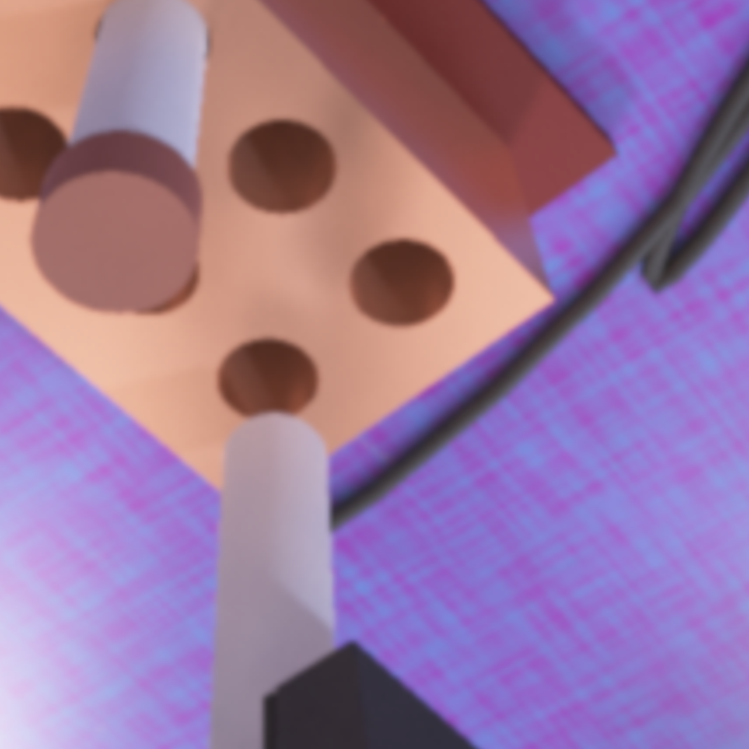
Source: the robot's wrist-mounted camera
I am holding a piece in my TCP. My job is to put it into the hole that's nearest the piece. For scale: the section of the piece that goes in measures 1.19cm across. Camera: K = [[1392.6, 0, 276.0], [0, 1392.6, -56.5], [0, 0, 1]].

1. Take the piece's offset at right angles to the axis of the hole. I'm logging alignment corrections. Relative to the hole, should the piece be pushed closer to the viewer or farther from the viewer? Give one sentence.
It should be pushed closer to the viewer.
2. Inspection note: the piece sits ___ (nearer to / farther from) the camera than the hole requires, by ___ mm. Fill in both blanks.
Farther from, 1.1 mm
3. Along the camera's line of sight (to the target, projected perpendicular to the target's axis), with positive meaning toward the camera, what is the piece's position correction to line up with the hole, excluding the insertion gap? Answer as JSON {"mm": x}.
{"mm": 1.1}
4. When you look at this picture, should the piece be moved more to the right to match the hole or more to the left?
left
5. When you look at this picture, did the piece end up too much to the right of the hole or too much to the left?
right
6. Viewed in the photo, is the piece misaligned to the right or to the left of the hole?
Right
